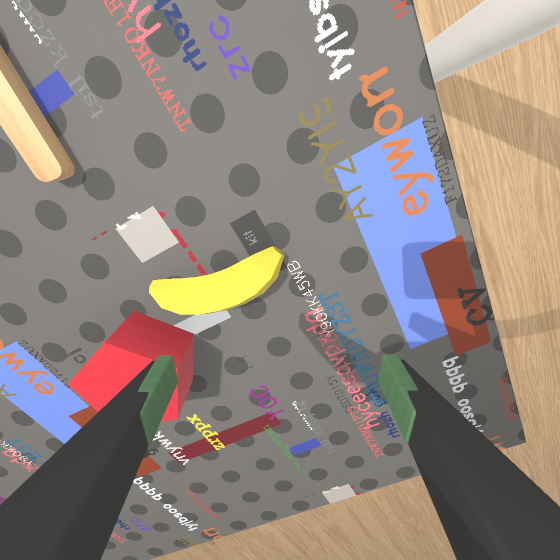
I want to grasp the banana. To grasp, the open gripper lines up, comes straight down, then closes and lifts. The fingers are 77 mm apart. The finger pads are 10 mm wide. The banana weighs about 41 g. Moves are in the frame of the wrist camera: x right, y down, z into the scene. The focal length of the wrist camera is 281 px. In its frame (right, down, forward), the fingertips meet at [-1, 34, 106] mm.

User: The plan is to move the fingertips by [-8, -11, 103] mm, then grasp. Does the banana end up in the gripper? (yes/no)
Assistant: no

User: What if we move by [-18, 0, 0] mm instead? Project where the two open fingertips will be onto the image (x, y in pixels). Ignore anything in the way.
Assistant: [129, 369] and [333, 368]

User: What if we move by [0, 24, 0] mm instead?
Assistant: [176, 433] and [379, 432]

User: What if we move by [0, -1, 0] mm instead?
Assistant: [176, 366] and [379, 365]

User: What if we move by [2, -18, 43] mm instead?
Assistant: [209, 310] and [354, 309]

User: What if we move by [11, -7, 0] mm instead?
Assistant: [205, 351] and [408, 350]

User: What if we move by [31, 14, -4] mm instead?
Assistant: [256, 411] and [467, 410]
